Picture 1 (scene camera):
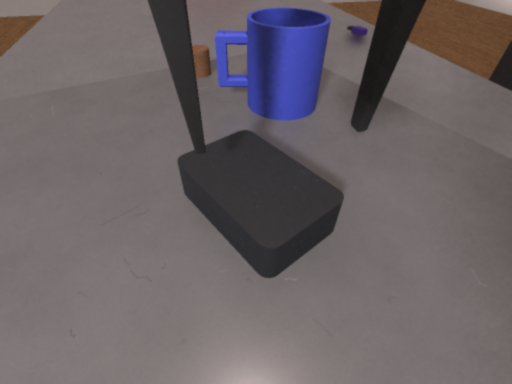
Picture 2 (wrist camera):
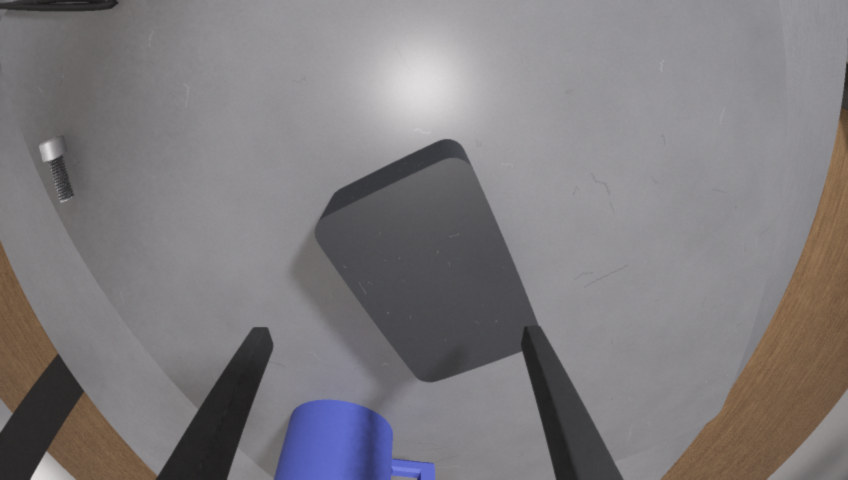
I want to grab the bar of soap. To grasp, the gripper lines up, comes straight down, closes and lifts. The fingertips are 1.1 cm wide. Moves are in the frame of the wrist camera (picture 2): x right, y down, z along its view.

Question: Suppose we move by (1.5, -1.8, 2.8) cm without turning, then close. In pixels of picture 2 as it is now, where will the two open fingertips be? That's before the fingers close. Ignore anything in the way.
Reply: (330, 277) and (541, 273)

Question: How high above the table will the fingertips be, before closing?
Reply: 1.6 cm

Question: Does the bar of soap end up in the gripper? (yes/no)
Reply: yes
